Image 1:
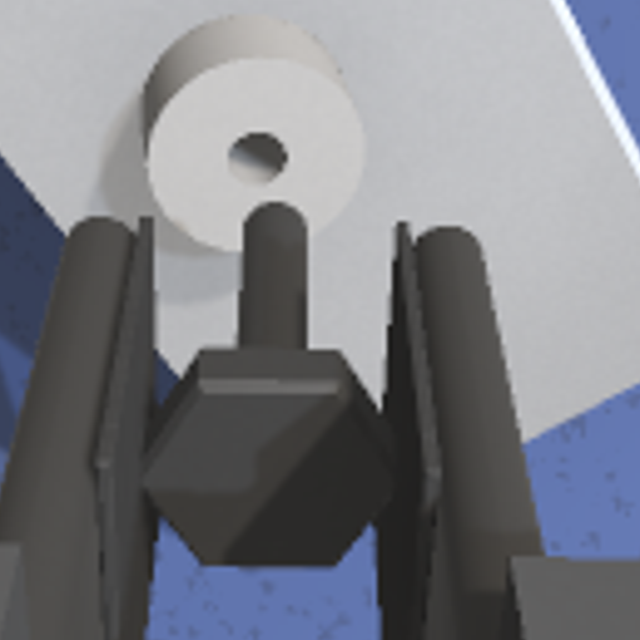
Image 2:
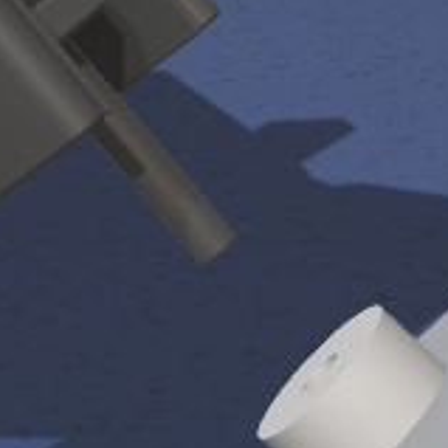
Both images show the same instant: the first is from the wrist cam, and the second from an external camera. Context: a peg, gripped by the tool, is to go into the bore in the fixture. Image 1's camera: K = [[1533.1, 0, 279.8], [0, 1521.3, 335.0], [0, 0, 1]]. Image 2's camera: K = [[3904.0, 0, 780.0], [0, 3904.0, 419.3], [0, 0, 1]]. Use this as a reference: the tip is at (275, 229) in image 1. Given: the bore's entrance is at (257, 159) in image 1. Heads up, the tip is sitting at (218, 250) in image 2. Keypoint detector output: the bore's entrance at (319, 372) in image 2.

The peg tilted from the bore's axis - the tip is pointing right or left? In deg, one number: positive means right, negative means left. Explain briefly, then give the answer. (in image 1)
Tip at (275, 229)
20 mm back along its center line: (271, 392)
If it were straight, that would be at (319, 396)
The difference has a component of 45.7 px left
At about 16.88 px/mm, that's 45.7 / 16.88 = 2.7 mm
Its tail end leans asin(2.7 / 20) = 8° that way, so its tip points right
So: 8
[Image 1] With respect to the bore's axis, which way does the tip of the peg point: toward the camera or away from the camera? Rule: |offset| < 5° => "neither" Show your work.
Tip at (275, 229)
20 mm back along its center line: (271, 392)
If it were straight, that would be at (319, 396)
The difference has a component of 14.6 px toward the camera
At about 13.37 px/mm, that's 14.6 / 13.37 = 1.1 mm
Its tail end leans asin(1.1 / 20) = 3° that way, so its tip points away from the camera
So: neither
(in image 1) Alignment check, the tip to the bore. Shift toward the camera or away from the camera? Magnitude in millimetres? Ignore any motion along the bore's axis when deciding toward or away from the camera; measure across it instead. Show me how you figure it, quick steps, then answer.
Image 1: tip at (275, 229), bore at (257, 159)
Image 2: tip at (218, 250), bore at (319, 372)
Let g be the gap along the axis, d the offset away from image 1's camera, and s the offset to the right in image 1
s ≈ -0.1 mm
In image 1 it looks 5.1 mm out along the axis: 0.47 g + 0.88 d = 5.1
In image 2 it looks 15.1 mm out along the axis: 0.98 g + 0.12 d - 0.16 s = 15.1
Solving: g = 15.7 mm, d = -2.6 mm
So: 2.6 mm away
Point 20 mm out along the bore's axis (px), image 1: (292, 292)
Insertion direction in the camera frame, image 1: [-0.13, -0.56, 0.82]
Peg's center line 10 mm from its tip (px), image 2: (150, 170)
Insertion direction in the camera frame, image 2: [0.69, 0.66, 0.29]
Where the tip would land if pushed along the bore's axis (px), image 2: (336, 358)
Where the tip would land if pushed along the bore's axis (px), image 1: (248, 130)
